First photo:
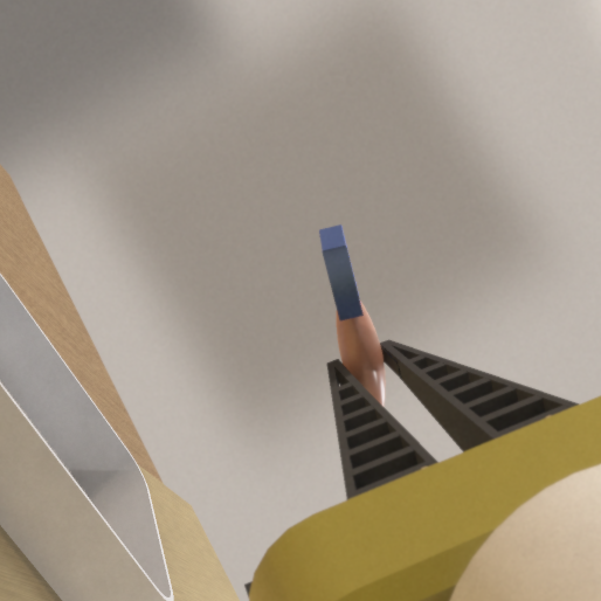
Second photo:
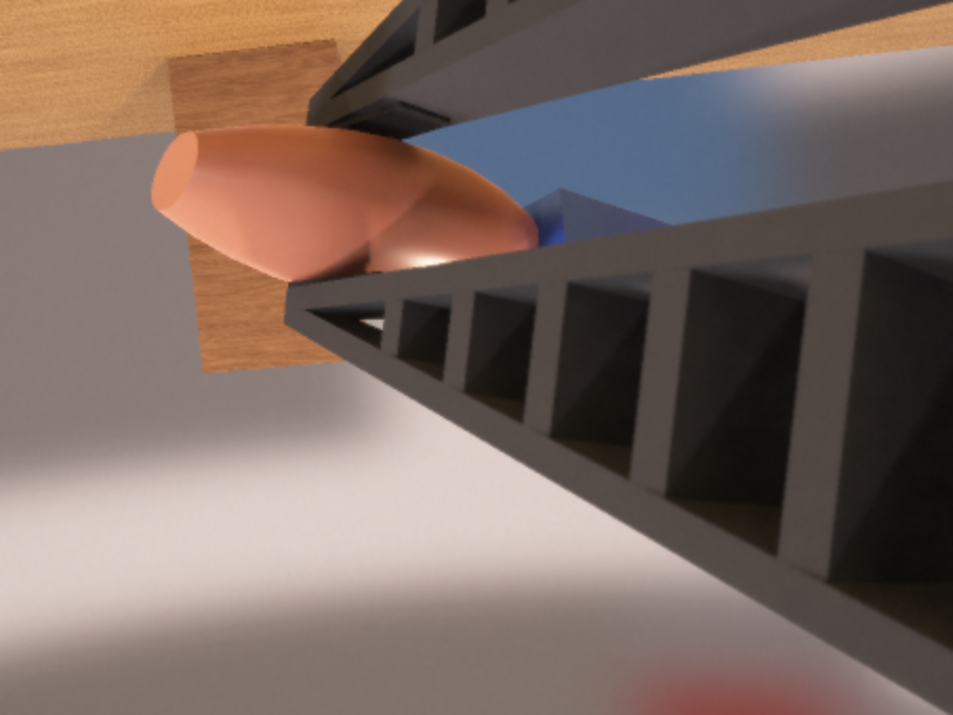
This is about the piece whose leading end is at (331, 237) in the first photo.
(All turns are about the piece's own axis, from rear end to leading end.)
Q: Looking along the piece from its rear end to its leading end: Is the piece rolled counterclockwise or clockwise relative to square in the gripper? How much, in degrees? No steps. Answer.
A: counterclockwise, 16°
